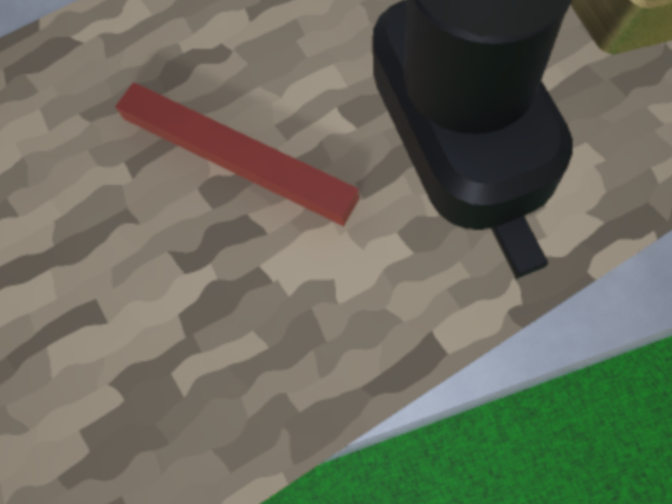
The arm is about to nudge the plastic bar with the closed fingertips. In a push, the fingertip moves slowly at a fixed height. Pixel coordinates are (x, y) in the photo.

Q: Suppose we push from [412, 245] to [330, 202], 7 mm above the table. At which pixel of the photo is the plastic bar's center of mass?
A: [235, 152]

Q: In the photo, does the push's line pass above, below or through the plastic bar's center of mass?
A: Through it

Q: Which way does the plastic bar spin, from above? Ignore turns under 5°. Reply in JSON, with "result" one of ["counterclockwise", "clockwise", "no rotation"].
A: {"result": "no rotation"}
